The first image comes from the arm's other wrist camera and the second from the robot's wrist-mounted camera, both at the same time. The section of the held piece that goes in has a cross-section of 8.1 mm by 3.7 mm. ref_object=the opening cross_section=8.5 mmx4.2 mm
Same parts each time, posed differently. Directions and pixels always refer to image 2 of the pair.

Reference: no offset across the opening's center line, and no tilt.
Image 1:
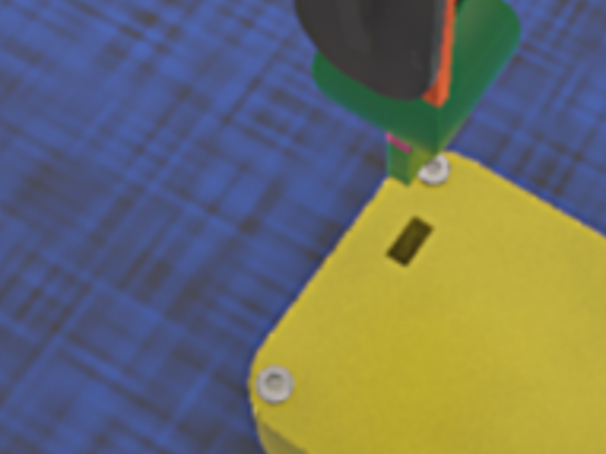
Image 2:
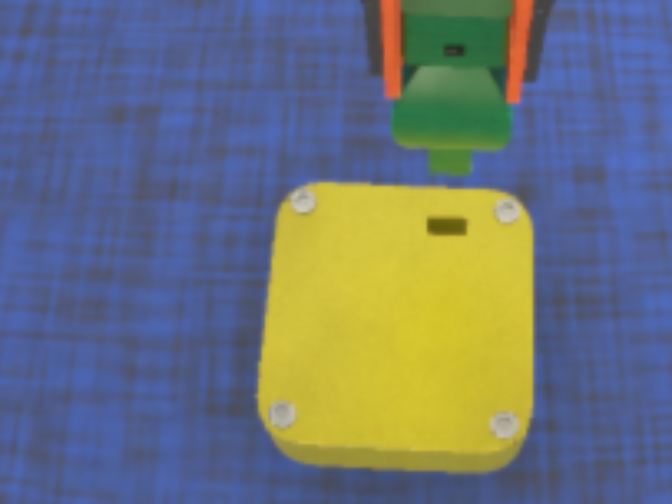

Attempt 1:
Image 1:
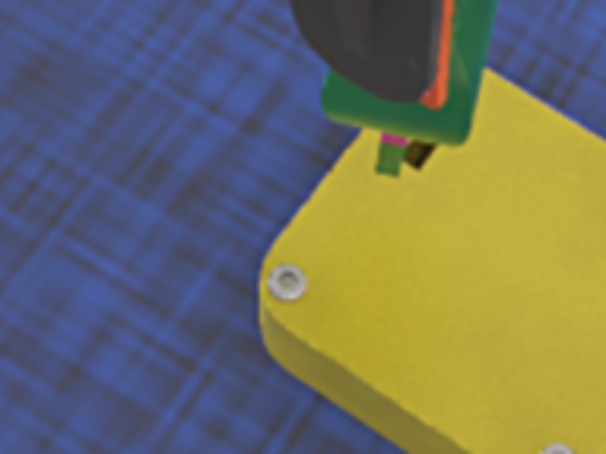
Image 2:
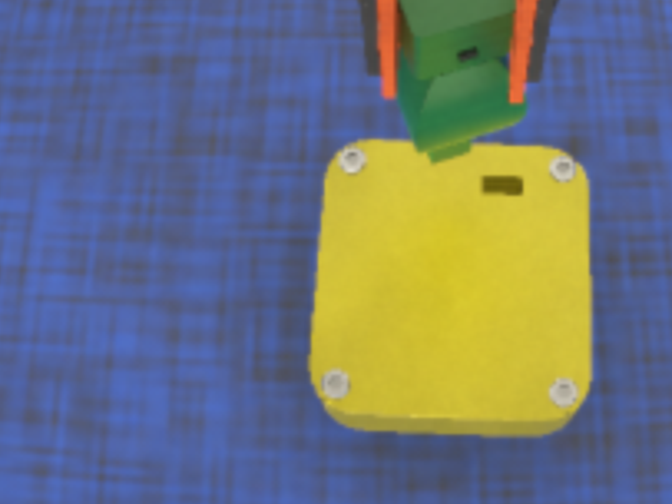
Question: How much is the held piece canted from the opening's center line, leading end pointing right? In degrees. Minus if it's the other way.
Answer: -1
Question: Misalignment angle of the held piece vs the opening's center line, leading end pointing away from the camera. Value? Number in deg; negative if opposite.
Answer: 0
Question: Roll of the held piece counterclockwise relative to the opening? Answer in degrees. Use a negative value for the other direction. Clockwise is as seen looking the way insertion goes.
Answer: 22
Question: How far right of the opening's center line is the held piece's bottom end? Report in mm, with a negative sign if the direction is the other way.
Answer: -11.2

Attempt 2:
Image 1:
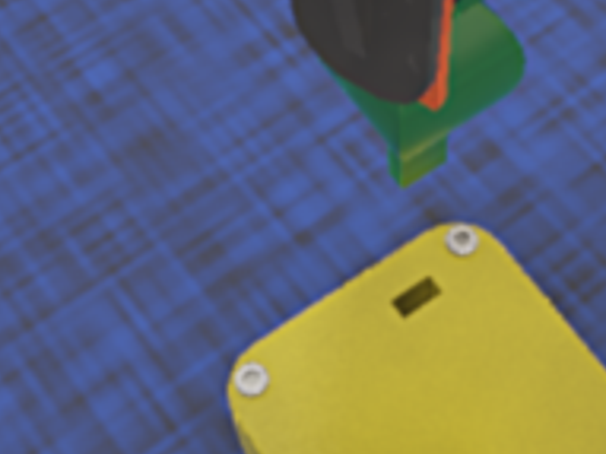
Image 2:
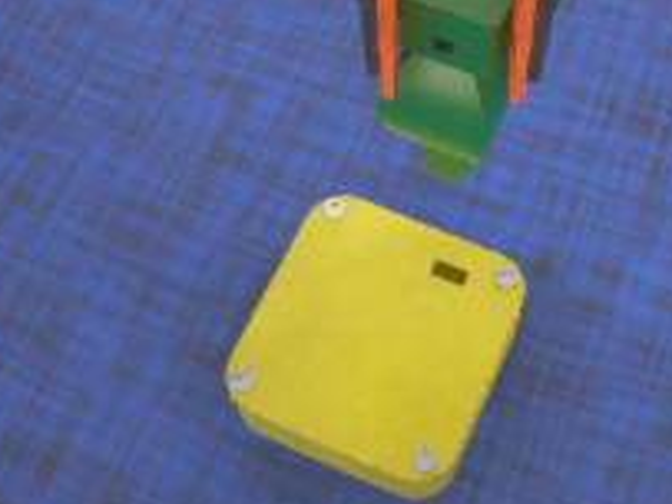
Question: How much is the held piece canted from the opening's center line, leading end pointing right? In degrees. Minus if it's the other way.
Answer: 0
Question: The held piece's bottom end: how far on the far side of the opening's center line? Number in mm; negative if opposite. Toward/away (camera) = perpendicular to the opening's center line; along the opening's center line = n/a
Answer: -1.1
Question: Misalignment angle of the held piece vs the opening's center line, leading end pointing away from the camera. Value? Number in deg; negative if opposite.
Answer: 0
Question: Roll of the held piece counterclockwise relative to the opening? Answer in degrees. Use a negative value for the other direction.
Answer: 0
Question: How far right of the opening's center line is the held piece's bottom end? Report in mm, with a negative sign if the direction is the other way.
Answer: -1.8
